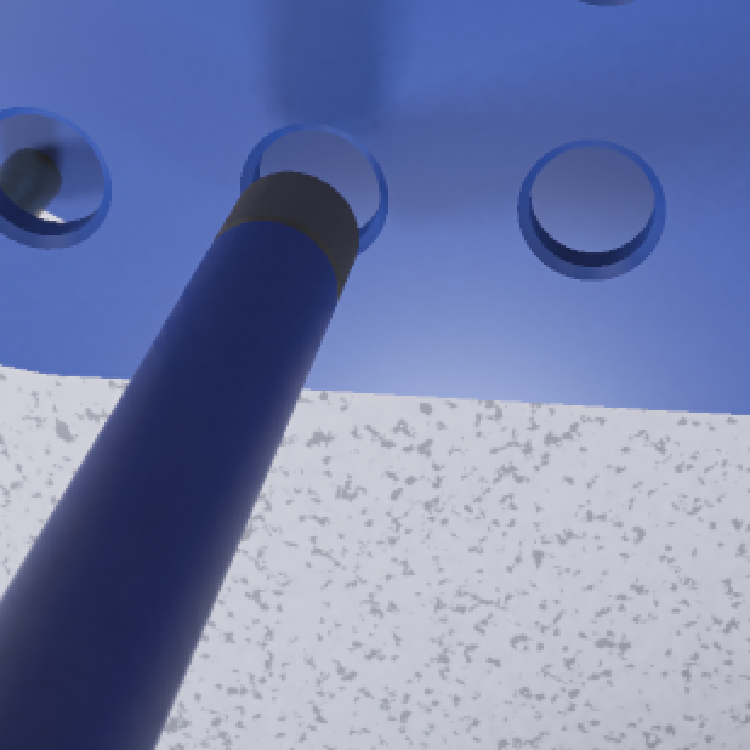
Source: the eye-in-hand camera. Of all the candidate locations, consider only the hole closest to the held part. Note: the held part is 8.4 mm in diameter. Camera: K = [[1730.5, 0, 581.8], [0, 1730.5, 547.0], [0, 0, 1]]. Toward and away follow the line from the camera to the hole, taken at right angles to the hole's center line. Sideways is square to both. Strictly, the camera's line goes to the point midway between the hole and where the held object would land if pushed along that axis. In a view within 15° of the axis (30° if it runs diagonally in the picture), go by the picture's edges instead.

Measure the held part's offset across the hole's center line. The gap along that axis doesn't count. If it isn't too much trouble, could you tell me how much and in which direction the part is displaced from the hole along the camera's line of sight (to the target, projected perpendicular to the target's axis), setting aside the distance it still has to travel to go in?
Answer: 1.1 mm toward the camera
